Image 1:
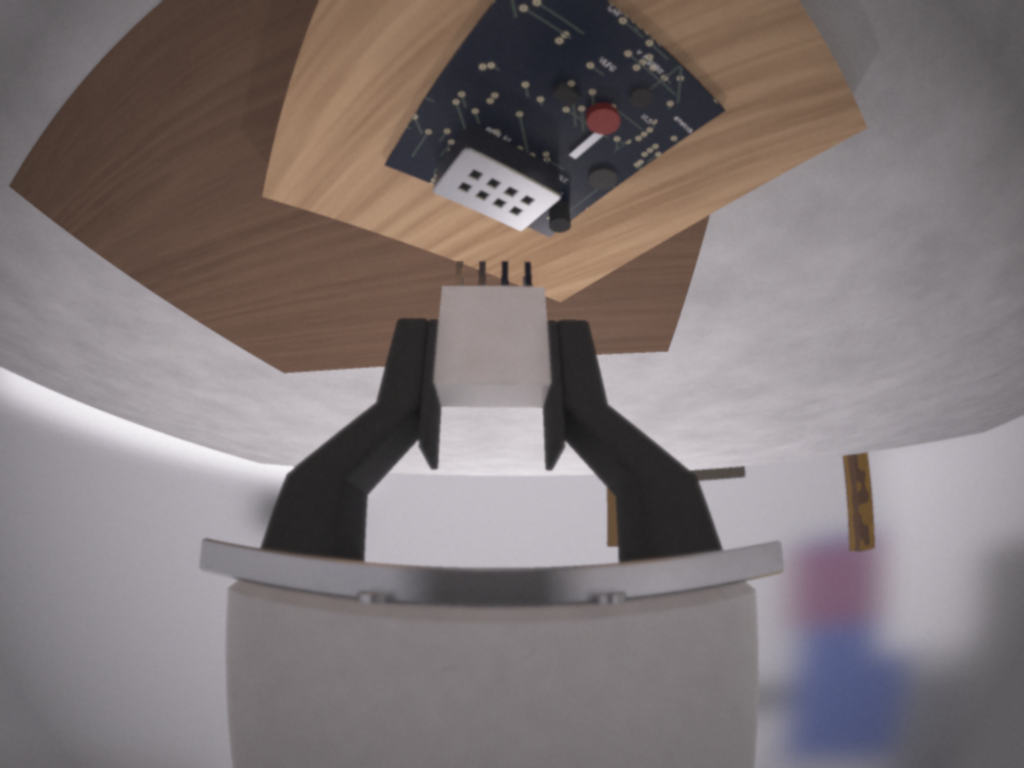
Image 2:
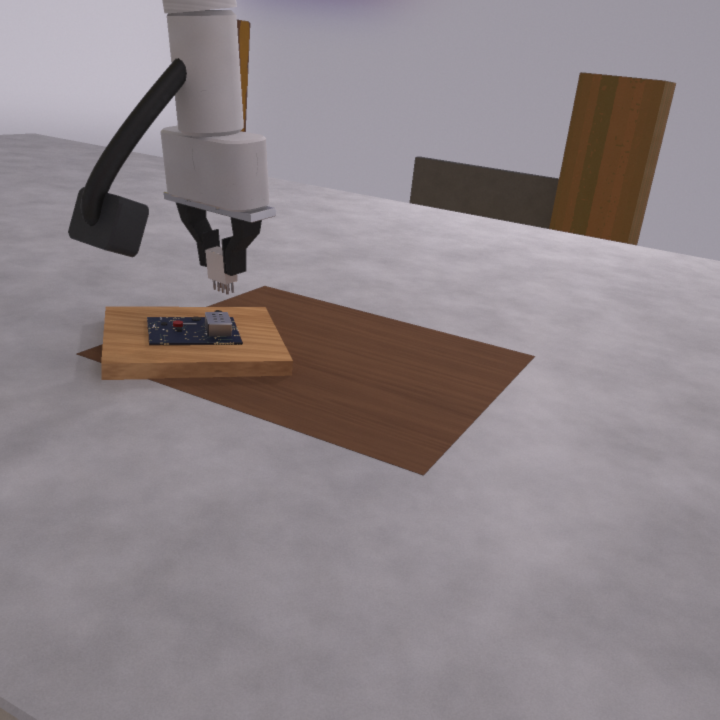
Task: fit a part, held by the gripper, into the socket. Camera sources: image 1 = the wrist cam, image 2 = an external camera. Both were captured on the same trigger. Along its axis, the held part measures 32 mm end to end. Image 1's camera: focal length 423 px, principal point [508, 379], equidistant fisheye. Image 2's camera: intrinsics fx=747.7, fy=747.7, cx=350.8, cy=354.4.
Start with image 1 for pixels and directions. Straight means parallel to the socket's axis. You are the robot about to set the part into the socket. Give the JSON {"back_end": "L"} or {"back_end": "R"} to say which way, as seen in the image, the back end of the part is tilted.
{"back_end": "R"}

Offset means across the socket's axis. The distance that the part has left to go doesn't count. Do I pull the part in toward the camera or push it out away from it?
Pull it in toward the camera, 5 mm.

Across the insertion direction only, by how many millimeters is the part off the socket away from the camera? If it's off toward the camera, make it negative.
+5 mm

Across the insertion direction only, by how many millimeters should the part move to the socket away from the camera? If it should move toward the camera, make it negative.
-5 mm

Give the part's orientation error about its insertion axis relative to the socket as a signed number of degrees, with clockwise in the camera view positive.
-32°

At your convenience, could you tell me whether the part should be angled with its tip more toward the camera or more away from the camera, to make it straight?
Toward

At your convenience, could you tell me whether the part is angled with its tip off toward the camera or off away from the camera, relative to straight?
Away
